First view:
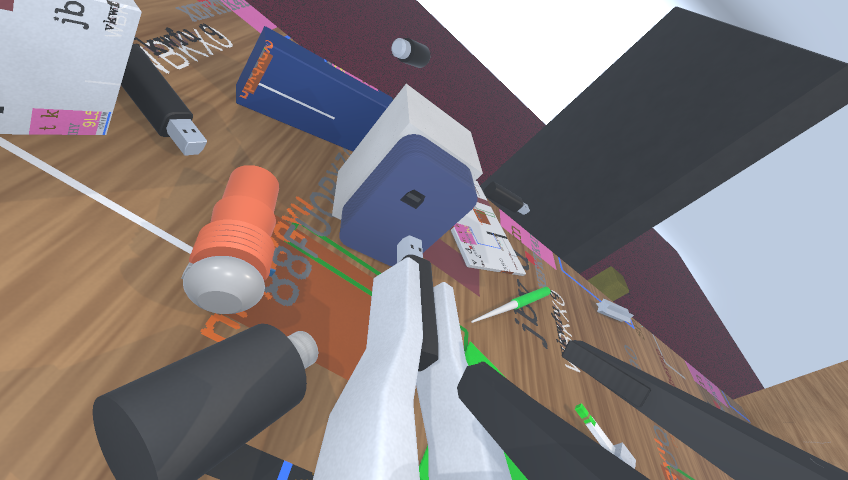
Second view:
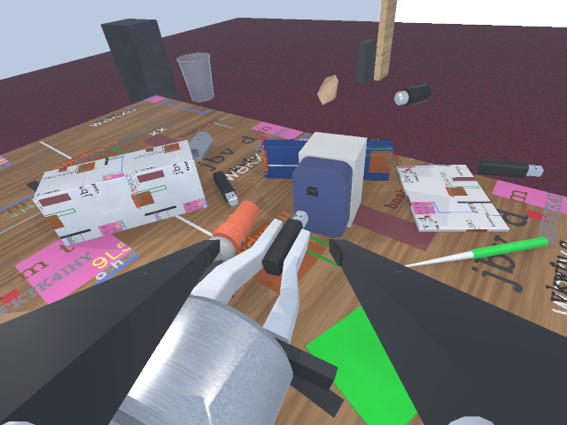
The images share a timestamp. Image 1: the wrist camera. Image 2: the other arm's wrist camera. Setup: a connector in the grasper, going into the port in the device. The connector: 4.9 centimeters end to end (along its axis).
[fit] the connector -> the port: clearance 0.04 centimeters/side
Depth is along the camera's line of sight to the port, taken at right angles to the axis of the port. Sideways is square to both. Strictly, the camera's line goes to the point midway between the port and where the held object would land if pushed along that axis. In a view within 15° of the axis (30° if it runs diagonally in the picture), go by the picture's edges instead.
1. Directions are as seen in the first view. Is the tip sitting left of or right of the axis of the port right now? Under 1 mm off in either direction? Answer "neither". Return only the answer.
left

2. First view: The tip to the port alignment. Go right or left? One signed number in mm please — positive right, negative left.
2.7

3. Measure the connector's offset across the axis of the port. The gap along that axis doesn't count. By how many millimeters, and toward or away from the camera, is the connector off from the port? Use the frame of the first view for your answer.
3.8 mm away from the camera.

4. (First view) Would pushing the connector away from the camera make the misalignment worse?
Yes

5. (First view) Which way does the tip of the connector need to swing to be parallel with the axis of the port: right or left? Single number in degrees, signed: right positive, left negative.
-0.6
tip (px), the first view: [410, 242]
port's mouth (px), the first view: [413, 198]
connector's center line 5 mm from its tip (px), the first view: [410, 252]
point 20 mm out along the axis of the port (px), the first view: [416, 232]
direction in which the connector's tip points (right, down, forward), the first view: [-0.06, -0.72, 0.69]
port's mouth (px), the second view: [312, 191]
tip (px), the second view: [302, 214]
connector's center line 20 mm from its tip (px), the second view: [290, 234]
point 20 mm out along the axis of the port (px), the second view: [302, 207]
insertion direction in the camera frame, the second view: [0.40, -0.60, 0.69]
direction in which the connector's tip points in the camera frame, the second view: [0.40, -0.62, 0.68]
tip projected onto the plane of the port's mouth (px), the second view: [313, 196]
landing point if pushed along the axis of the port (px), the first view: [408, 206]

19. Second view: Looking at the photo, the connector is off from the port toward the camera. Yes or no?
No

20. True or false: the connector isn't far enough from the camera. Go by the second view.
False
